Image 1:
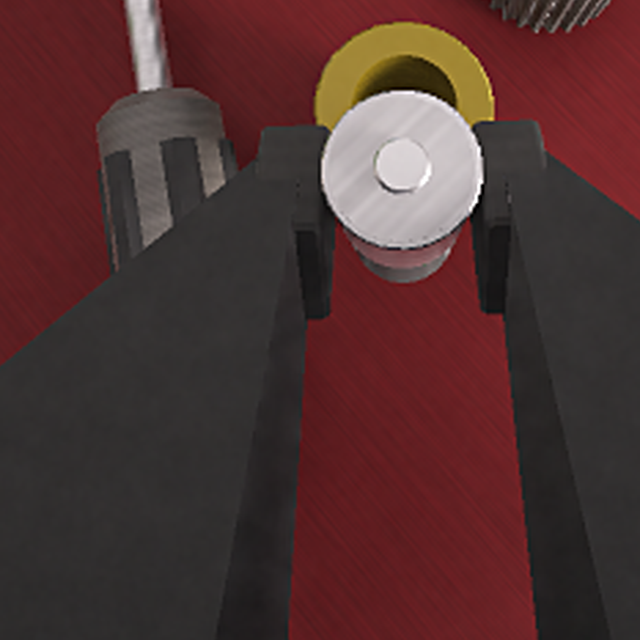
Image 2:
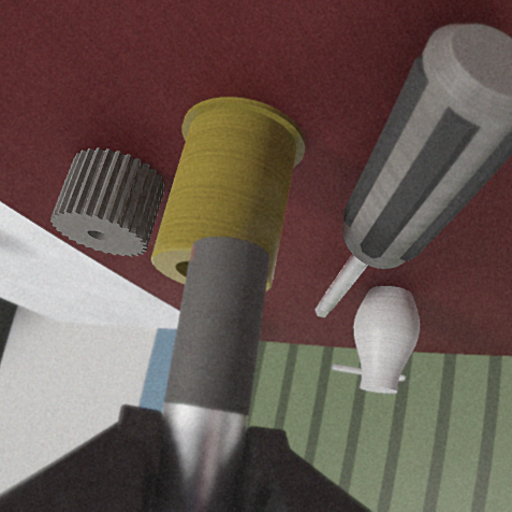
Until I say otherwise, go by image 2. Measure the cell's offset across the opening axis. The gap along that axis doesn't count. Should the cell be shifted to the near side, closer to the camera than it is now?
No

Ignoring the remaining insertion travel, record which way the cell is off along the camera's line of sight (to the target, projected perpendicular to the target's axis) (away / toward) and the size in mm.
Toward, 18.5 mm

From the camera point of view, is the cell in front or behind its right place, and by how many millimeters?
In front, 18.5 mm

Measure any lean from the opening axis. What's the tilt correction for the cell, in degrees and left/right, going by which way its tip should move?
3° right

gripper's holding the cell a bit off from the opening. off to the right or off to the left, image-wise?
to the right

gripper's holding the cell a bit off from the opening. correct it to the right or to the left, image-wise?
to the left

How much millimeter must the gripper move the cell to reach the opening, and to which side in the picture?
2.9 mm to the left
